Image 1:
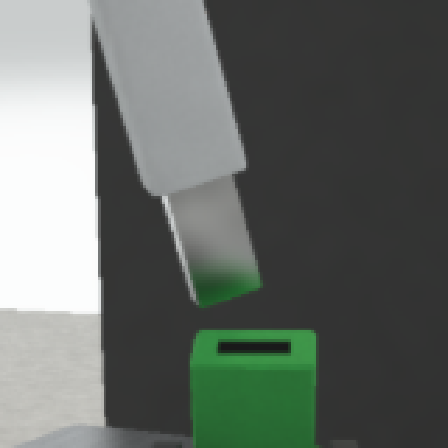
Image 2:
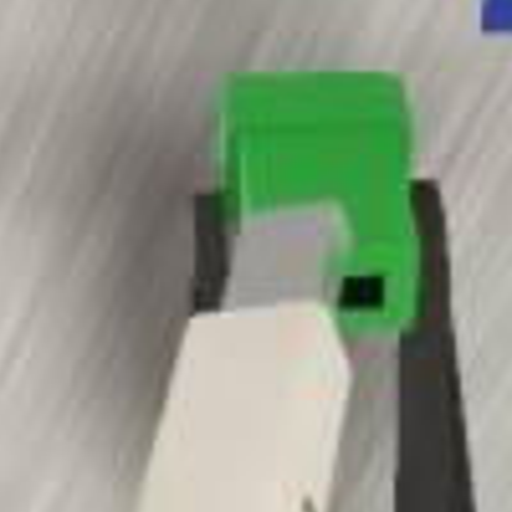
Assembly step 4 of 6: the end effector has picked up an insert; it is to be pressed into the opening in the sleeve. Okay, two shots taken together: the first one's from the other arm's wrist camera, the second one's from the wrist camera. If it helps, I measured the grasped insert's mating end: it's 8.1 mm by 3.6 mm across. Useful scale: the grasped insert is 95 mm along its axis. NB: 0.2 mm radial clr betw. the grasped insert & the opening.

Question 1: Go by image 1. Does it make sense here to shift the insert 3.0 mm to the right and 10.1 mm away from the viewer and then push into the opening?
No. That move goes the wrong way. Swing the insert's tail end 13° to the right, pivoting on its tip. Twist it 20° clockwise, as seen from its tail end. Shift the insert 3.0 mm to the right and 10.1 mm toward the viewer. Then guide it straight in.

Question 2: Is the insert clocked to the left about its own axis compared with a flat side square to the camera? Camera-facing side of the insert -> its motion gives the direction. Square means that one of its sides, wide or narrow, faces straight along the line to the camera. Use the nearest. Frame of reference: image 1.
No
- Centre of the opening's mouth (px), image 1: [254, 346]
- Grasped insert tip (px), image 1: [227, 293]
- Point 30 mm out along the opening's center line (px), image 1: [248, 92]
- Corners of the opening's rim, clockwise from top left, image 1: [218, 339], [291, 339], [290, 354], [216, 354]
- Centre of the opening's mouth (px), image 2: [334, 292]
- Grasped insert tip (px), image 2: [298, 222]
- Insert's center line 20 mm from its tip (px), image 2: [260, 388]
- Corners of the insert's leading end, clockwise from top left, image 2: [247, 213], [337, 200], [349, 232], [260, 245]
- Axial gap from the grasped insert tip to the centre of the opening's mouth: 2.5 mm
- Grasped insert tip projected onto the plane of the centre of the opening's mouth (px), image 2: [296, 204]
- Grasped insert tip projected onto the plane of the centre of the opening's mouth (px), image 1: [227, 312]
